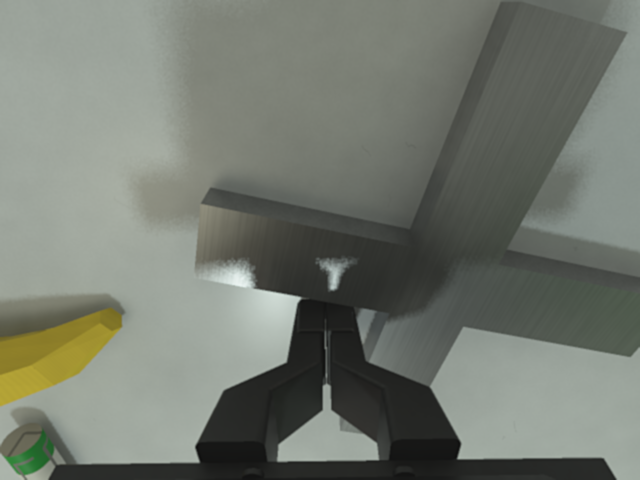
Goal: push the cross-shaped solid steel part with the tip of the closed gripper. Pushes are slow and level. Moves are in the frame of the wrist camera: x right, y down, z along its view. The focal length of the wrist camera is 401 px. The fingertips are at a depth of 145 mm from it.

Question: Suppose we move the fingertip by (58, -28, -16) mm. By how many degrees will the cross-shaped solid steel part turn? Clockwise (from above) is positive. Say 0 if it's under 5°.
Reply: 0

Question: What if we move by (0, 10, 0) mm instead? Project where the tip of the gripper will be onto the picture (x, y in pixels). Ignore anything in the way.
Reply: (325, 355)

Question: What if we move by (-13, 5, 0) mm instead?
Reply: (290, 340)
